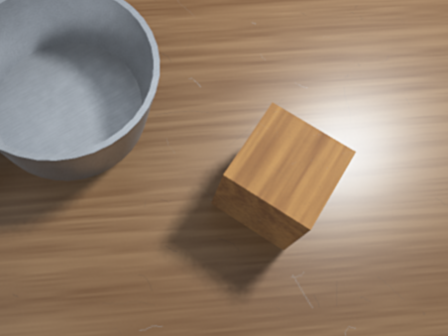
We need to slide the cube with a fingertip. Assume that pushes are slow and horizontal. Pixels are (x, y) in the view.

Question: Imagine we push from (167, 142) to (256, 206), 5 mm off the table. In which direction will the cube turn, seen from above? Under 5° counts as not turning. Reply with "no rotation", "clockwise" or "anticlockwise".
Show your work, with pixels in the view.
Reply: In the view, it goes mostly right.
The center of mass is at (278, 179). Projected to the push's height, it's at (269, 190).
The push's line passes below the center of mass.
Pushing right, below the center of mass, turns it counterclockwise.
Answer: anticlockwise
